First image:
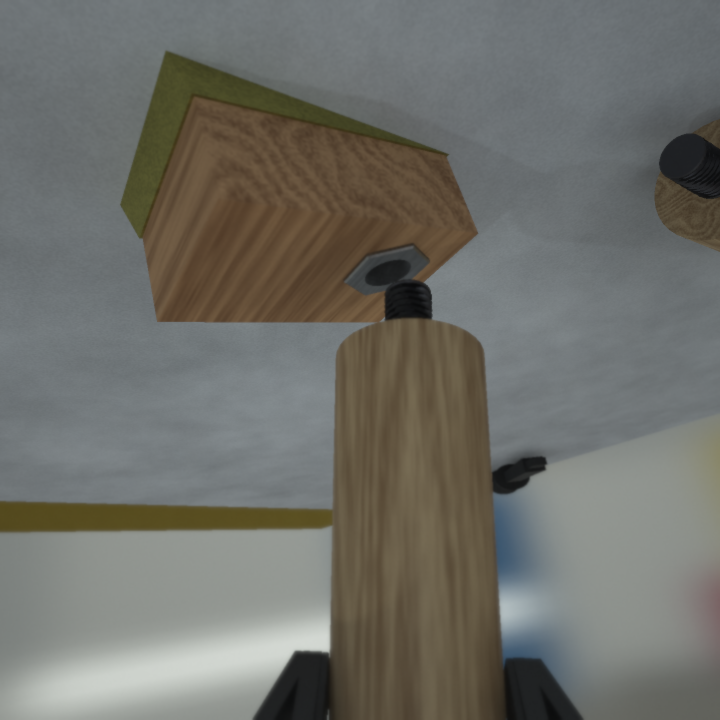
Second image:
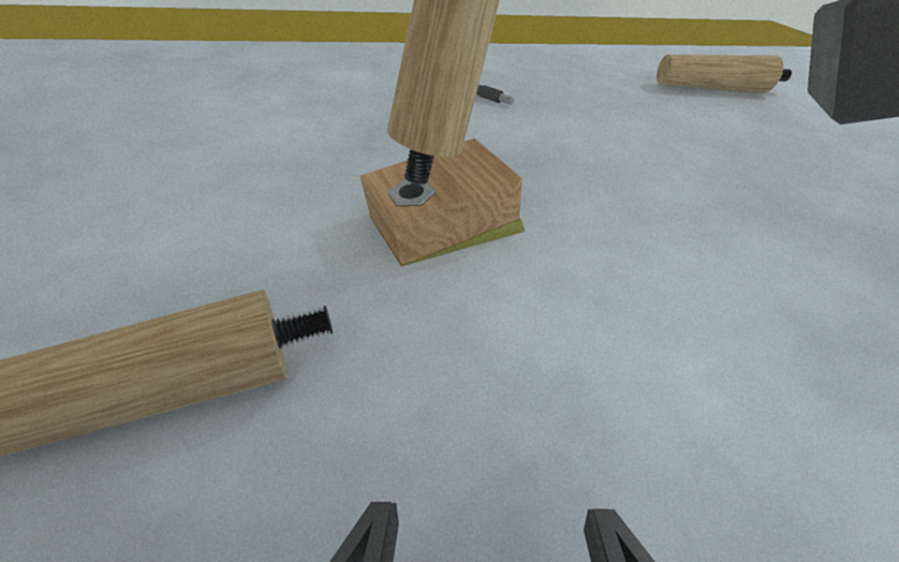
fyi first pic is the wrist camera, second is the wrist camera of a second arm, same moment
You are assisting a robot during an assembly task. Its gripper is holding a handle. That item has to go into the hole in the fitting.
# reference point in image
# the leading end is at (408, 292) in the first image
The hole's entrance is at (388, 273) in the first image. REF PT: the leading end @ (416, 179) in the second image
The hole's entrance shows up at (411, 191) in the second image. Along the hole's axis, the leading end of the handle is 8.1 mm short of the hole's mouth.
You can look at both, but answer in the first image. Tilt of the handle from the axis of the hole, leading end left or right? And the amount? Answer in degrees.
right, 14 degrees
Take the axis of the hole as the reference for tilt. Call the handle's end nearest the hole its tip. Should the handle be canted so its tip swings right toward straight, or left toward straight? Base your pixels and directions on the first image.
Left
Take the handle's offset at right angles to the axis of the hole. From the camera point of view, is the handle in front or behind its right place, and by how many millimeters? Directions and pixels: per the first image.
In front, 4.3 mm
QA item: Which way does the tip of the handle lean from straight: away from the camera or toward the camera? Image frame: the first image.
The tip leans 15° away from the camera.
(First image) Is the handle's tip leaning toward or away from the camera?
It's leaning away from the camera.
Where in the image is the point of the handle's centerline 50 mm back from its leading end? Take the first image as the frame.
(412, 535)
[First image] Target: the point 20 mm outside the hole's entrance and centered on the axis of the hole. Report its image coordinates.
(415, 354)
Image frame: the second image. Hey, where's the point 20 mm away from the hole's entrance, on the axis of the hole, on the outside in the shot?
(404, 147)
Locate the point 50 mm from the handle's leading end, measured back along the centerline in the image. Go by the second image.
(448, 39)
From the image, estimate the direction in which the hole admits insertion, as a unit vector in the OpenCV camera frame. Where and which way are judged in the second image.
[0.07, 0.68, 0.73]
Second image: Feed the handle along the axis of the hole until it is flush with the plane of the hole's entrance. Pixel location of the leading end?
(418, 196)
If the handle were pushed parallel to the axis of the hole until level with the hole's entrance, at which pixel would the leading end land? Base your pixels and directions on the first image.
(396, 260)
